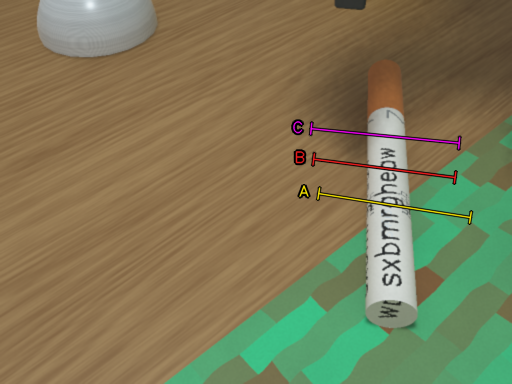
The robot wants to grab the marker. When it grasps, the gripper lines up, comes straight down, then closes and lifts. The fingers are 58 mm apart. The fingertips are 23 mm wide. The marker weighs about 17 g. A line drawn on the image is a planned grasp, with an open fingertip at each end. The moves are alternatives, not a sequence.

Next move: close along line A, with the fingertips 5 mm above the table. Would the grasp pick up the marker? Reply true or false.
true

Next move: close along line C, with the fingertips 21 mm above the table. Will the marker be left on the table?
Yes
